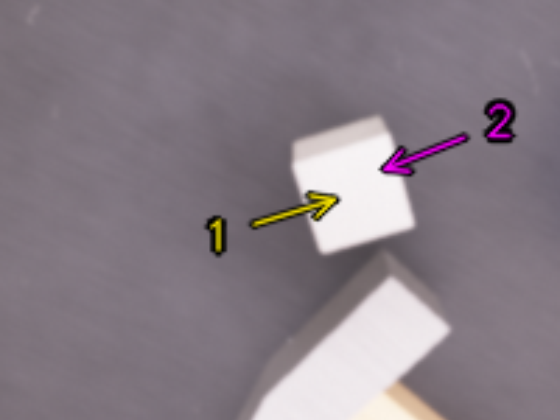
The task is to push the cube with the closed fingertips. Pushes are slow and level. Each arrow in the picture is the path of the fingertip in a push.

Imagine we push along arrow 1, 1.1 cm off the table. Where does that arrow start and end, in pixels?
From (253, 224) to (334, 199)

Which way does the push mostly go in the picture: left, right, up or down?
right

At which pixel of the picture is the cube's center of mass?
(351, 182)

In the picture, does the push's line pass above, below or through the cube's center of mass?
Below it

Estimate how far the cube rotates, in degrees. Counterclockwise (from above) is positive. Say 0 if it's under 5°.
33
